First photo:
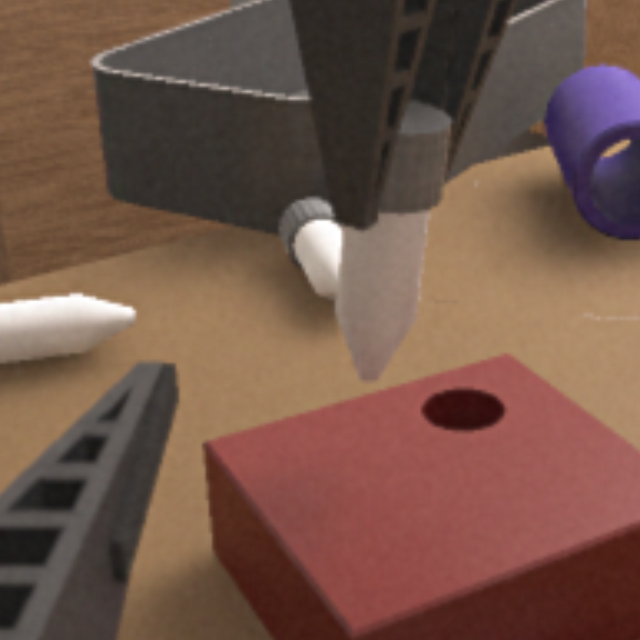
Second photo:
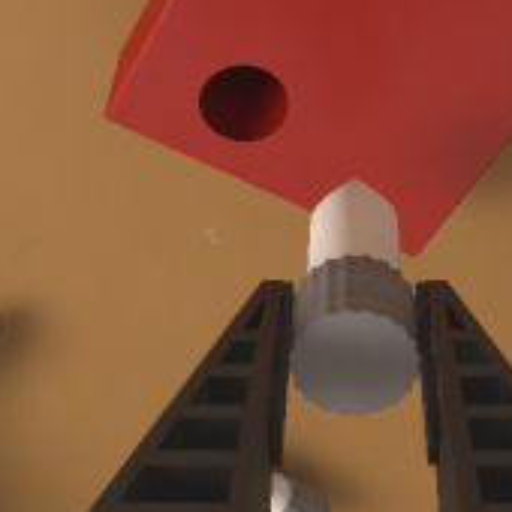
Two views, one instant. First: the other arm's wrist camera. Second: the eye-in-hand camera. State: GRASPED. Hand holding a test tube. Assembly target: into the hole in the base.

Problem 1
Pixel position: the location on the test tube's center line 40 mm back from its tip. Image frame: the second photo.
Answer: (354, 326)

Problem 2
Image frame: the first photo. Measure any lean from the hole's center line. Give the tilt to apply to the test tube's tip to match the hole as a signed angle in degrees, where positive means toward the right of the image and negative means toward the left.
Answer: +7°

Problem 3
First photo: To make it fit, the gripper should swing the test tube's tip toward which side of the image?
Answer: Right

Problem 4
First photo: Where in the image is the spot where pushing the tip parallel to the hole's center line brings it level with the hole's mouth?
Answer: (371, 445)

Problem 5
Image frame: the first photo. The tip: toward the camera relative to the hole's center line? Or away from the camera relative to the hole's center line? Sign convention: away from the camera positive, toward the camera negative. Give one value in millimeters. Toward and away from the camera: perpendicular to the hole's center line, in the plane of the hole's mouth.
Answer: -11.9

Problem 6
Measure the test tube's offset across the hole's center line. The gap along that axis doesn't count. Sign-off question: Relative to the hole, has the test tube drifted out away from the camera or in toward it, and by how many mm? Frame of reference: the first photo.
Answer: In toward the camera, 11.9 mm

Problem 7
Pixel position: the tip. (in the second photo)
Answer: (354, 188)

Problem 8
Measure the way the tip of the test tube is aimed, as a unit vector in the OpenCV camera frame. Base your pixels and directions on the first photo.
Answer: [-0.11, 0.91, 0.40]

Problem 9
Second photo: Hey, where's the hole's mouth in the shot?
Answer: (244, 104)

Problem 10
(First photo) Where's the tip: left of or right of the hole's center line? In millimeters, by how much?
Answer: Left, 17.3 mm

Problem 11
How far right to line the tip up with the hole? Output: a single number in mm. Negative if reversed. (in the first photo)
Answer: 17.3

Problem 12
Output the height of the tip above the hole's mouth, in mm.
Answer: 14.0 mm

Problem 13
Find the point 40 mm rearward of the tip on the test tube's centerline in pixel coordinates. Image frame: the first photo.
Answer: (391, 165)

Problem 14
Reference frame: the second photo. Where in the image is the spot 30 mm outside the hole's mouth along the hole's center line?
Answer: (238, 205)

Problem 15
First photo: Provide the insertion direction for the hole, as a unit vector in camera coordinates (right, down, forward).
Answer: [0.02, 0.92, 0.39]

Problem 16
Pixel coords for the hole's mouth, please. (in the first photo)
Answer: (463, 409)

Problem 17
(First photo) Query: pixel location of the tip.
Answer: (368, 377)

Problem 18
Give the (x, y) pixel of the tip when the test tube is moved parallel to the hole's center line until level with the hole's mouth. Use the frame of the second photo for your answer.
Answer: (350, 143)
